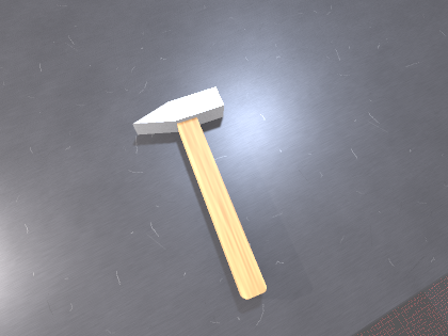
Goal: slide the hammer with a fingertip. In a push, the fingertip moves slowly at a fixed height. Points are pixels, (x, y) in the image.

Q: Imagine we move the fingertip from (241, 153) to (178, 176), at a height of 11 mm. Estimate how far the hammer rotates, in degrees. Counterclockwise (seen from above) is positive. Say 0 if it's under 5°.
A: -32
